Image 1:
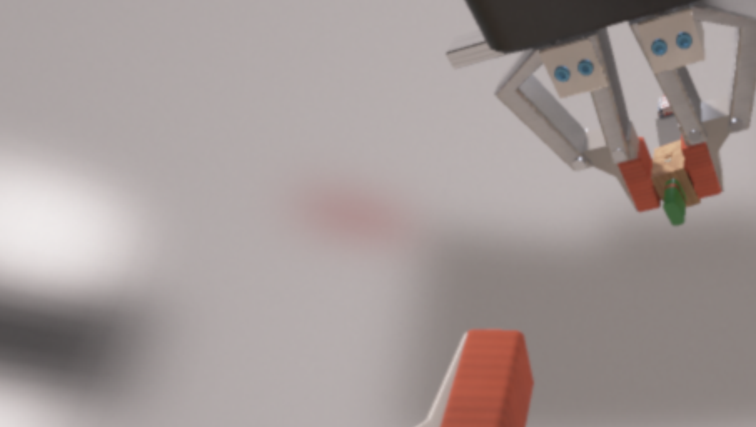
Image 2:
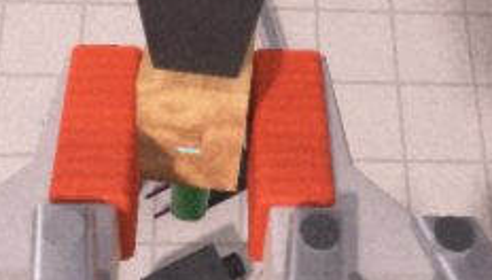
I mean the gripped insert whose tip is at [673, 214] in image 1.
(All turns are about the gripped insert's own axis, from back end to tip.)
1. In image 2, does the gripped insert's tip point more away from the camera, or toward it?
away
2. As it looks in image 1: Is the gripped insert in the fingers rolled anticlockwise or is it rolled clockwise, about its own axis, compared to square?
anticlockwise
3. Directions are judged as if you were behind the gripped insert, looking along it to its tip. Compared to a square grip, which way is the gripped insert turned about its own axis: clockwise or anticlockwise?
clockwise
